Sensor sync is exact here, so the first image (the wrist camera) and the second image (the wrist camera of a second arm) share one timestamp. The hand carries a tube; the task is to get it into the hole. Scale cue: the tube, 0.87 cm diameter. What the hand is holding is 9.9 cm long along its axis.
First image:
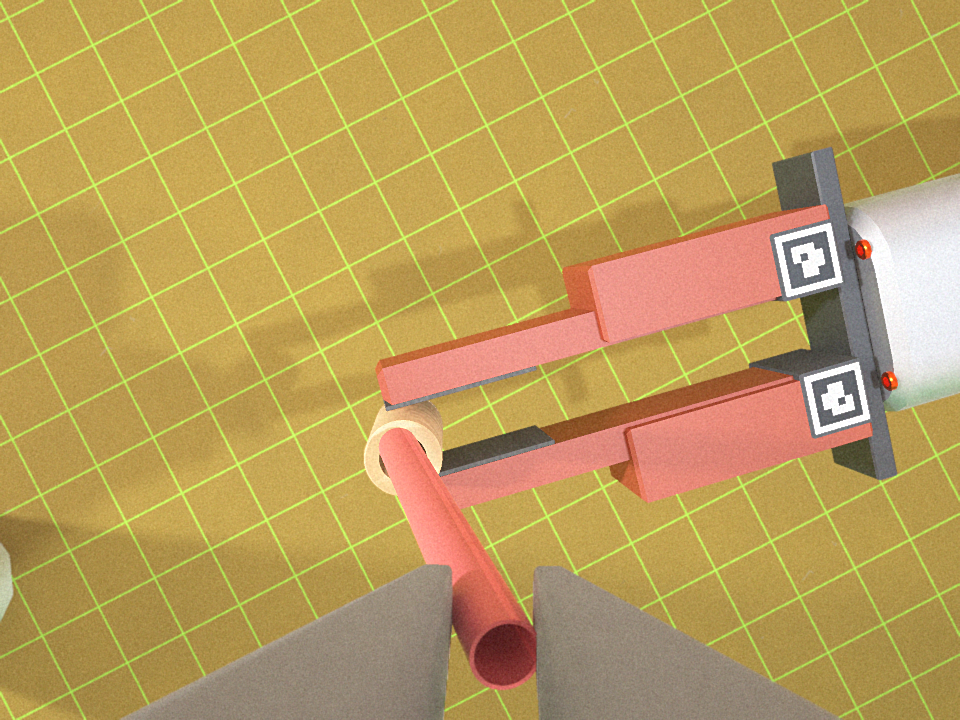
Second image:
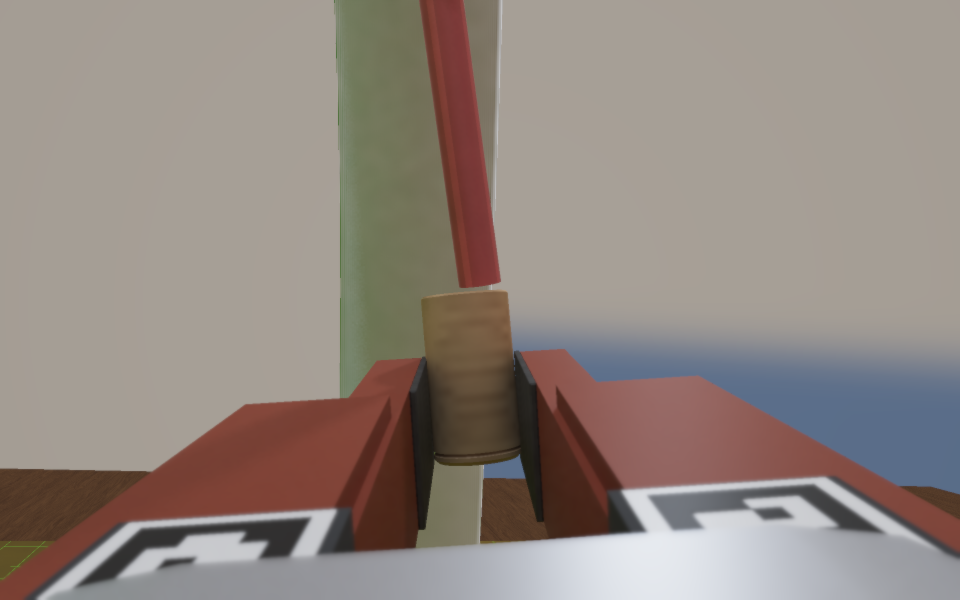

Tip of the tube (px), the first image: (398, 446)
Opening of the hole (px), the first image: (403, 458)
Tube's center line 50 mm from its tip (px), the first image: (435, 518)
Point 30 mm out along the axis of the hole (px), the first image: (395, 498)
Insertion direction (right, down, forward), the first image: [-0.04, -0.15, 0.99]
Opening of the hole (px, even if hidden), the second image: (464, 294)
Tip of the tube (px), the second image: (480, 284)
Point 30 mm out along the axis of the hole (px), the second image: (451, 148)
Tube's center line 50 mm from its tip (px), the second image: (445, 32)
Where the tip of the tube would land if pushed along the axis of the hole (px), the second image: (480, 292)
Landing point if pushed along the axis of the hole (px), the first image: (398, 444)
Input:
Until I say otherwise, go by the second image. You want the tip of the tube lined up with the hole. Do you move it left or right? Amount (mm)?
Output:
Left, 3.4 mm
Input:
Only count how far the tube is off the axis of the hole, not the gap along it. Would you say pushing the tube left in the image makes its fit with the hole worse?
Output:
No
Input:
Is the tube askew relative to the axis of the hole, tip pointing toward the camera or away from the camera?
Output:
Away
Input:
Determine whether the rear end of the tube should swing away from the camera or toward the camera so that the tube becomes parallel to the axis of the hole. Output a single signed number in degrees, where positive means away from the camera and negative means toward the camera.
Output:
9.9
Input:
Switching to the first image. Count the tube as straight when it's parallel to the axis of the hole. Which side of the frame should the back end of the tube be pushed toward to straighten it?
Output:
Left
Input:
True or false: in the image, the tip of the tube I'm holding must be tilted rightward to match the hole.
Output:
True
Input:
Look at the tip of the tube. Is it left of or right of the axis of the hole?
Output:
Left
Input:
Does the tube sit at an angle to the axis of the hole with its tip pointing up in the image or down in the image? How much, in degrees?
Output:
Up, 0.4°
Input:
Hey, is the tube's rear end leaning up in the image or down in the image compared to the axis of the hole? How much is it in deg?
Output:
Down, 0.4°
